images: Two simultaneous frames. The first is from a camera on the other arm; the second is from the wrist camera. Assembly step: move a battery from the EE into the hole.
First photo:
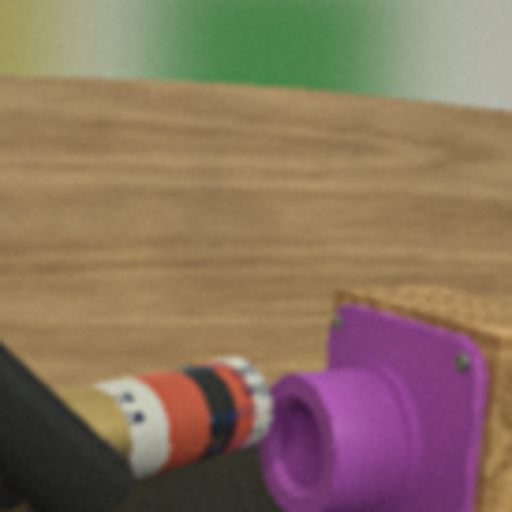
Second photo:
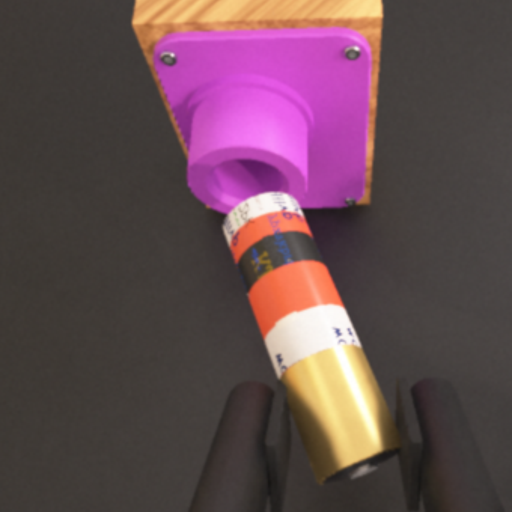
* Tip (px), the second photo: (261, 218)
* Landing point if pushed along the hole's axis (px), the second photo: (264, 153)
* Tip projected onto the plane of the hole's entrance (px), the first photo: (314, 395)
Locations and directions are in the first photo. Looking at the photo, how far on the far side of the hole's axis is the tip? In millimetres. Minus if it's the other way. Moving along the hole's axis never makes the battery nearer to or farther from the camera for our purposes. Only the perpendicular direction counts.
-11
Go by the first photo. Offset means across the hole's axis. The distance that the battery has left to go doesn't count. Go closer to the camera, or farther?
Farther.
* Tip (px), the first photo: (236, 402)
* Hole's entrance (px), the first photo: (294, 446)
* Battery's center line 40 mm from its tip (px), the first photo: (112, 433)
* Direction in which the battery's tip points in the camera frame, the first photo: [0.68, -0.23, 0.70]
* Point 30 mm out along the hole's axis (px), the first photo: (188, 459)
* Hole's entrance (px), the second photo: (248, 185)
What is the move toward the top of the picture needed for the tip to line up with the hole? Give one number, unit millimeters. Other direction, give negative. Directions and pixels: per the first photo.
-12
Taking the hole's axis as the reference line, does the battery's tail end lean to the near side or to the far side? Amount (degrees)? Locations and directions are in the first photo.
Near side, 20 degrees
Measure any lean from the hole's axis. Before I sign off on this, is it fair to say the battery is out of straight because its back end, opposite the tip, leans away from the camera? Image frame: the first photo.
No
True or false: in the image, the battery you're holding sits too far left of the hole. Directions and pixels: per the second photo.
False
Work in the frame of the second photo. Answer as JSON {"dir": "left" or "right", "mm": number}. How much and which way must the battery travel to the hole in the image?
{"dir": "left", "mm": 4}
